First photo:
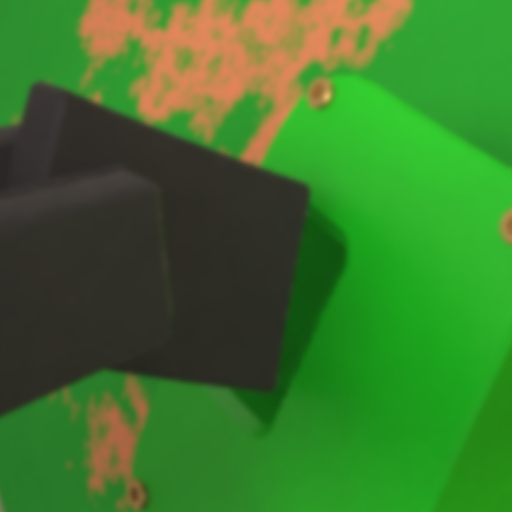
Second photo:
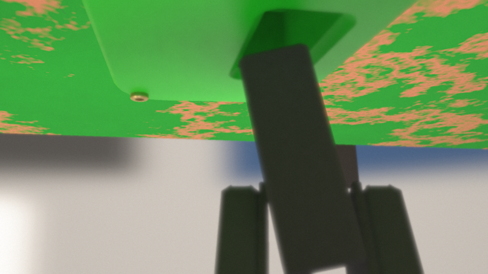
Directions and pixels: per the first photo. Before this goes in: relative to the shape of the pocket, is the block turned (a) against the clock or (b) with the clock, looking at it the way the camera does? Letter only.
a
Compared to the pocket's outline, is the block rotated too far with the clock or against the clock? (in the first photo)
against
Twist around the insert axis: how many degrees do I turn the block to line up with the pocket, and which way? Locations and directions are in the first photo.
16°, clockwise
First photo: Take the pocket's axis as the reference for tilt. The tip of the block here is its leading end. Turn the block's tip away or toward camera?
away
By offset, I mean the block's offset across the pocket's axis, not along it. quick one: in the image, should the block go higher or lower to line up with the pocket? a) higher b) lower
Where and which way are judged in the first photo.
b
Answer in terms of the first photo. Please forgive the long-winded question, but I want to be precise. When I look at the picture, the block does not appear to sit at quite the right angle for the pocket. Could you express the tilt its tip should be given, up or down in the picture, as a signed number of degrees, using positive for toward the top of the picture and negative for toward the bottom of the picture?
-4°
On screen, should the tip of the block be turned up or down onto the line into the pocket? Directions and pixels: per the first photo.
down
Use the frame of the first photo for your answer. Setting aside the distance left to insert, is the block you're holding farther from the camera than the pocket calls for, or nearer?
Nearer
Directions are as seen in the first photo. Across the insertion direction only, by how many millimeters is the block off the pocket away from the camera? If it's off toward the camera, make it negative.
-2.6 mm
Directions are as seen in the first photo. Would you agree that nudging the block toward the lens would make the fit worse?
Yes
